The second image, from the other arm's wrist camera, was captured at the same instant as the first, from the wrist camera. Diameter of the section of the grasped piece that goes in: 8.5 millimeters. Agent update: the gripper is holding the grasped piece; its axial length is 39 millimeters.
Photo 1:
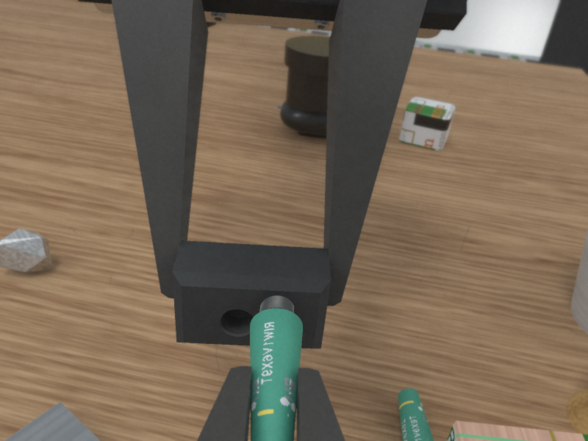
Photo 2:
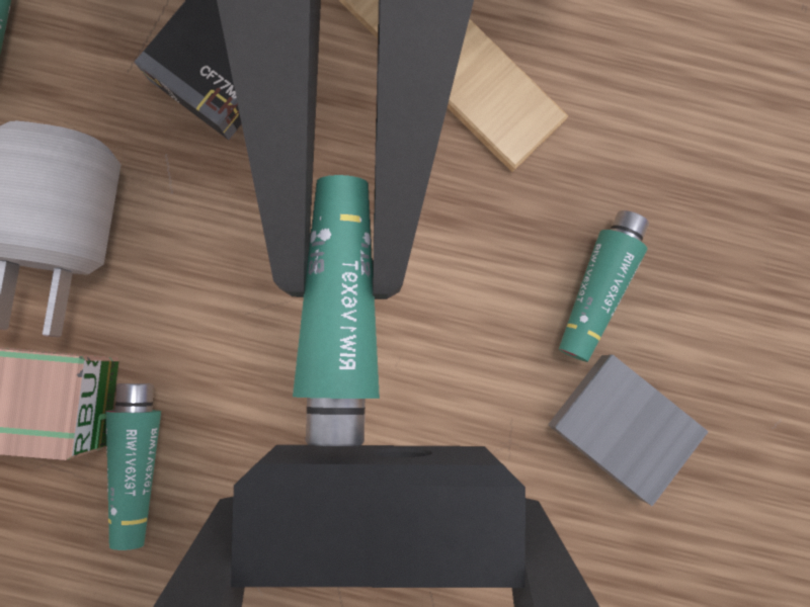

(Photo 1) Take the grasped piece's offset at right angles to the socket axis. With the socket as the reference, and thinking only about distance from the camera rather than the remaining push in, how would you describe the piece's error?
Closer to the camera than the target
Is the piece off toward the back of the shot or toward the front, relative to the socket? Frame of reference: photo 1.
Toward the front
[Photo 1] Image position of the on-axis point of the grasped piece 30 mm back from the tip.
(273, 414)
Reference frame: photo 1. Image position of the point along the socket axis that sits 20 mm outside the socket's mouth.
(230, 385)
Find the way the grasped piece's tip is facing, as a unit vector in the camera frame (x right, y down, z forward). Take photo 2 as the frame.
[-0.02, 0.99, -0.11]
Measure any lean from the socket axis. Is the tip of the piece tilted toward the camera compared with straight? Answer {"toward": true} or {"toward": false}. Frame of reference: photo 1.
{"toward": true}
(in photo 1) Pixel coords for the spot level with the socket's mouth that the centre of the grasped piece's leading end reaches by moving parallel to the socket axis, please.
(277, 301)
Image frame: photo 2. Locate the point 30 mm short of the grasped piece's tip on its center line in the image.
(340, 239)
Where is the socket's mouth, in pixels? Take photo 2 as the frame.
(401, 452)
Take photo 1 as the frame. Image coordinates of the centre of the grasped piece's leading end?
(277, 307)
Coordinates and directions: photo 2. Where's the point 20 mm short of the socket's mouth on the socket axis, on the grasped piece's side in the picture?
(403, 324)
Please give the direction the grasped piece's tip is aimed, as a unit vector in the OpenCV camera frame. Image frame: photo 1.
[0.00, -0.58, 0.82]
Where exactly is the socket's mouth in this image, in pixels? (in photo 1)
(237, 323)
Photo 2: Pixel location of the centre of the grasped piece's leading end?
(334, 443)
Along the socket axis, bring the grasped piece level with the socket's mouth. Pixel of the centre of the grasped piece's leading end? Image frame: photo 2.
(334, 460)
